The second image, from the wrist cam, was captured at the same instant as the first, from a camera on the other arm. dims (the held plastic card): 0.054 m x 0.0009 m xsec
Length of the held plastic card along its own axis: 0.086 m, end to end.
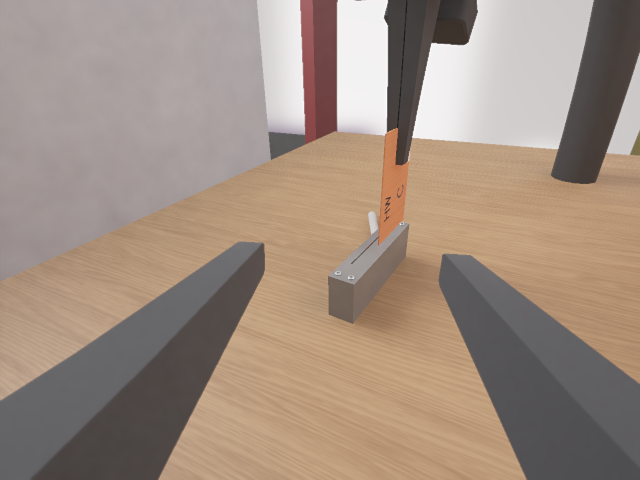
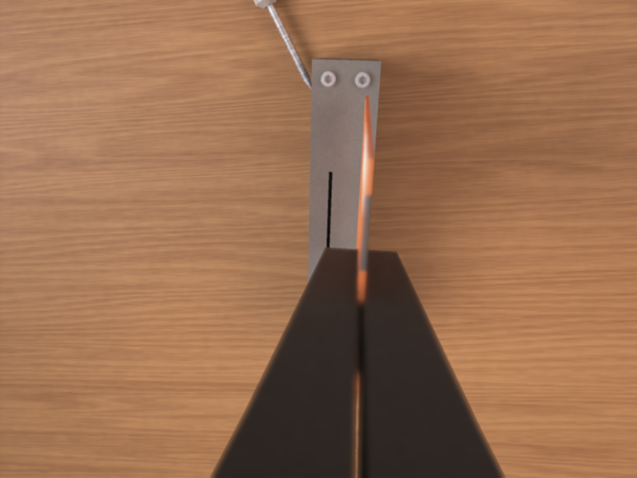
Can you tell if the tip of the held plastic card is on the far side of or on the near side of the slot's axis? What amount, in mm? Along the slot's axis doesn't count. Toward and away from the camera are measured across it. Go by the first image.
Far side, 19.7 mm
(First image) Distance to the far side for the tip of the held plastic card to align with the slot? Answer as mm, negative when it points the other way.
-19.7
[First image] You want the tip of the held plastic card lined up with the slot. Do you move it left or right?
Left
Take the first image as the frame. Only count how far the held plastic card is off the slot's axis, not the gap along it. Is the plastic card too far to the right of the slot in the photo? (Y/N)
Y
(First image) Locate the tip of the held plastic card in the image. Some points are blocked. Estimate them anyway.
[391, 231]
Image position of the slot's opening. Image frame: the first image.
[366, 248]
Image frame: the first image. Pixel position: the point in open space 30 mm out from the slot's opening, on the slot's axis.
[368, 214]
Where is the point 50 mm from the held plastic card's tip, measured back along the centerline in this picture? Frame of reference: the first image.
[396, 174]
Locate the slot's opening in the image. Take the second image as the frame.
[328, 247]
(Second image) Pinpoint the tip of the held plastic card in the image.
[361, 184]
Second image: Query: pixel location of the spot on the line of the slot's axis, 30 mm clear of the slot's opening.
[320, 287]
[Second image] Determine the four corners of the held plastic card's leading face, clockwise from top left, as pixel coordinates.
[365, 99], [368, 100], [358, 257], [355, 257]
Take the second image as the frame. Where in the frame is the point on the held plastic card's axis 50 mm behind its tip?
[360, 245]
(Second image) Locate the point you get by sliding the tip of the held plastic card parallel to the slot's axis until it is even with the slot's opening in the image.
[361, 178]
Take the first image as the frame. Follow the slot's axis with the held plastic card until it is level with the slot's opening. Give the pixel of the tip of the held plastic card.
[390, 238]
